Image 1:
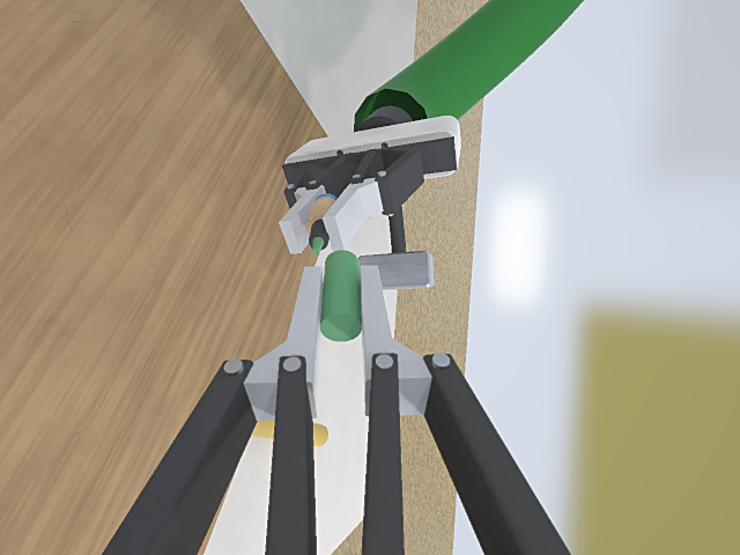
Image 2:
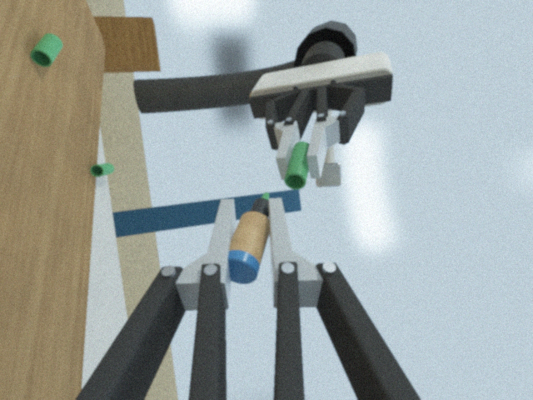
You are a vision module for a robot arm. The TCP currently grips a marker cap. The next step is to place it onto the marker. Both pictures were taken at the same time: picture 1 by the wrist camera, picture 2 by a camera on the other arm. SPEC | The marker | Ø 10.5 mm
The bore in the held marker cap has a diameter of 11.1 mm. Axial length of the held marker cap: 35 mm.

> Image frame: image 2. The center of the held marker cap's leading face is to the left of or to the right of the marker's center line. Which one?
right
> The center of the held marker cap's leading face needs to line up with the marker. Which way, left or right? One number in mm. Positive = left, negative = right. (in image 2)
+14.1
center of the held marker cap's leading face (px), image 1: [342, 263]
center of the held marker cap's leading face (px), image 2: [294, 181]
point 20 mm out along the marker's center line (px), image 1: [309, 275]
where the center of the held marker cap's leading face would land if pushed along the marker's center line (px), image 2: [290, 199]
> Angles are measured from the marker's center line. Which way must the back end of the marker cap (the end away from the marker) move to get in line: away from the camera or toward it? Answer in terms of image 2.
Away from the camera
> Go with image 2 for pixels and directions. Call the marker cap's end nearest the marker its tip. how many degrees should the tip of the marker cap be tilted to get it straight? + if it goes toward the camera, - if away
+8°
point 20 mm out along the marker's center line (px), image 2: [273, 175]
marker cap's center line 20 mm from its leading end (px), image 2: [299, 162]
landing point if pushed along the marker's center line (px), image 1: [344, 242]
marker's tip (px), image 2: [266, 194]
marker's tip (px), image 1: [315, 251]
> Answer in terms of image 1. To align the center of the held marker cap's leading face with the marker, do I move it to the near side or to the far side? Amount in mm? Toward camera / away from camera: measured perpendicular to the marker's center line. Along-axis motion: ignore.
7.4 mm to the far side
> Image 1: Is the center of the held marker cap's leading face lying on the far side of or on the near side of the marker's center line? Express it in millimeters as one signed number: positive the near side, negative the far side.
+7.4
